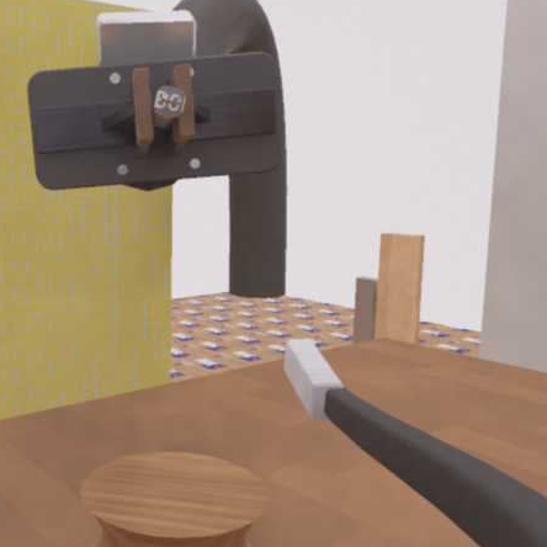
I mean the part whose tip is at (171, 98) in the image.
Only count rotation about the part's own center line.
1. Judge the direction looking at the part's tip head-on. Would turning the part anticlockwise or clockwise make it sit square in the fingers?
anticlockwise
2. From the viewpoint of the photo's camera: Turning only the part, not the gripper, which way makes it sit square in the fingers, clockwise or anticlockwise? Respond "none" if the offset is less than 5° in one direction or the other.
anticlockwise
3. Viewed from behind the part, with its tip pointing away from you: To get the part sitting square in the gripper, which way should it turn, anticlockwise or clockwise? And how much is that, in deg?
clockwise, 17°
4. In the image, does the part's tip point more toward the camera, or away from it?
toward
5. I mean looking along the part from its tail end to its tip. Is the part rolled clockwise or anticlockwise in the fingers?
anticlockwise
